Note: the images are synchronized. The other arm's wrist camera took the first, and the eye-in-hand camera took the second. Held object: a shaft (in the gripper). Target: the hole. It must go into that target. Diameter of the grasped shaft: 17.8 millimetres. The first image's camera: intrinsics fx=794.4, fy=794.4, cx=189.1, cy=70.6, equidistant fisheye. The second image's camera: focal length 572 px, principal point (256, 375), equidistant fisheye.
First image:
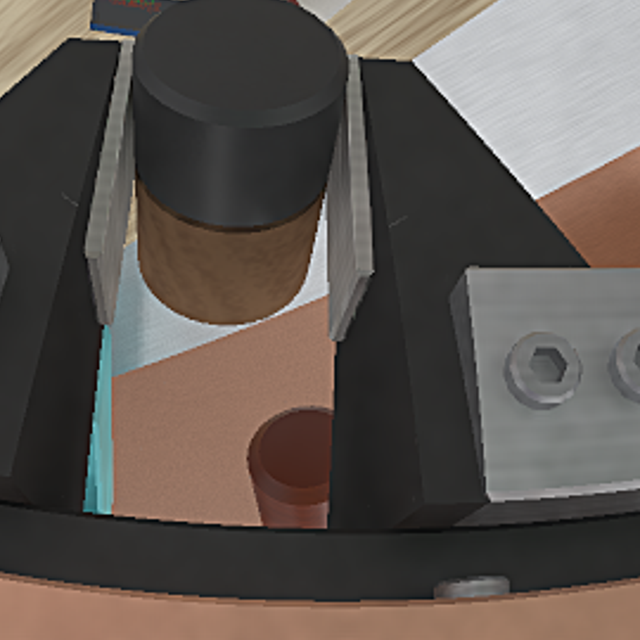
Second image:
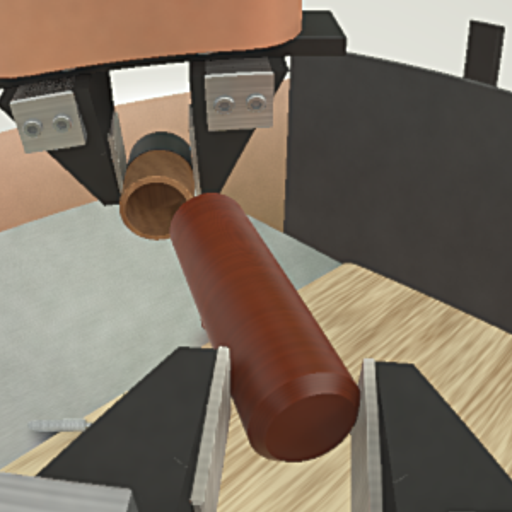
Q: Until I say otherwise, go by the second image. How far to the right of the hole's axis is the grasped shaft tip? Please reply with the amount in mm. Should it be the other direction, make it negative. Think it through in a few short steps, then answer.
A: Tip at (206, 225), hole at (156, 209)
Gap along the axis ≈ 29.7 mm
Pushed straight in, it lands at (203, 167)
Its miss has a component of 45.8 px to the right
Scale that way ≈ 3.59 px/mm
Offset = 45.8 / 3.59 = 12.8 mm
Answer: 12.8

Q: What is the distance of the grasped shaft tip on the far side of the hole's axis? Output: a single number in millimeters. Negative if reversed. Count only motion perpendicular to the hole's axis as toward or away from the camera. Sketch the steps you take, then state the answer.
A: The second image: tip at (206, 225), hole at (156, 209)
The first image: tip at (305, 447), hole at (223, 256)
Let g be the gap along the axis, d the offset away from the second image's camera, and s the offset to the right in the second image
s ≈ 12.8 mm
In the second image it looks 2.6 mm out along the axis: 0.52 g + 0.85 d - 0.06 s = 2.6
In the first image it looks 27.8 mm out along the axis: 0.62 g - 0.78 d - 0.12 s = 27.8
Solving: g = 29.6 mm, d = -14.1 mm
Answer: -14.1

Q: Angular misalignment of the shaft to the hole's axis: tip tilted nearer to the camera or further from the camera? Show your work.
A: Tip at (206, 225)
50 mm back along its center line: (275, 358)
If it were straight, that would be at (215, 389)
The difference has a component of 25.3 px nearer to the camera
At about 4.17 px/mm, that's 25.3 / 4.17 = 6.1 mm
Its rear end leans asin(6.1 / 50) = 7° that way, so its tip points further from the camera
Answer: Further

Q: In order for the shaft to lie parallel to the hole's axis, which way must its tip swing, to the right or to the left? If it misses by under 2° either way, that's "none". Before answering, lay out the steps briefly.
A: Tip at (206, 225)
50 mm back along its center line: (275, 358)
If it were straight, that would be at (215, 389)
The difference has a component of 57.4 px to the right
At about 6.06 px/mm, that's 57.4 / 6.06 = 9.5 mm
Its rear end leans asin(9.5 / 50) = 11° that way, so its tip points to the left
Answer: Right
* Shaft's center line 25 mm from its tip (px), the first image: (314, 517)
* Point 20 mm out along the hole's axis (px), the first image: (215, 339)
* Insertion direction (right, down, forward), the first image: [0.03, -0.78, -0.62]
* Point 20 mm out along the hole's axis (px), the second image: (153, 249)
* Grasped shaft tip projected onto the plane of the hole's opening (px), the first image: (340, 343)
